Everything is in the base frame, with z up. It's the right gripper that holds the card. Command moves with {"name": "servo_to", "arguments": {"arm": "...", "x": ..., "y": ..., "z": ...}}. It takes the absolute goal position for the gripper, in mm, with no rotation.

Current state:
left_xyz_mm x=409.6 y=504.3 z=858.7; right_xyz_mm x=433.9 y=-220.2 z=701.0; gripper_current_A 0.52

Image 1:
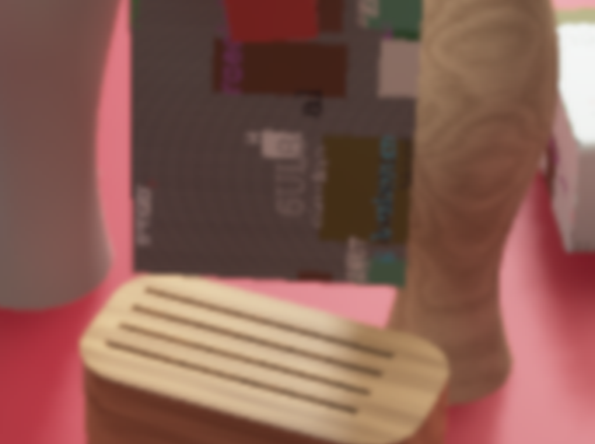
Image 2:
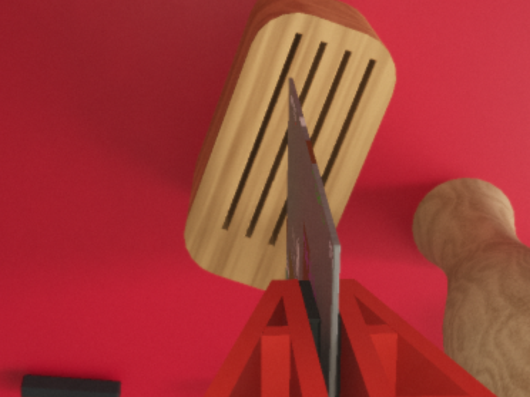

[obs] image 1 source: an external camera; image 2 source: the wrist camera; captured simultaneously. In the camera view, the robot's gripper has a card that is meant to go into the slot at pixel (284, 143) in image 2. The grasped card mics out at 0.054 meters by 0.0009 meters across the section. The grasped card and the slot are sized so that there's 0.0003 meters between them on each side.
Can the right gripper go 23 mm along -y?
{"name": "servo_to", "arguments": {"arm": "right", "x": 433.9, "y": -243.2, "z": 701.0}}
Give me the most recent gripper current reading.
0.52 A
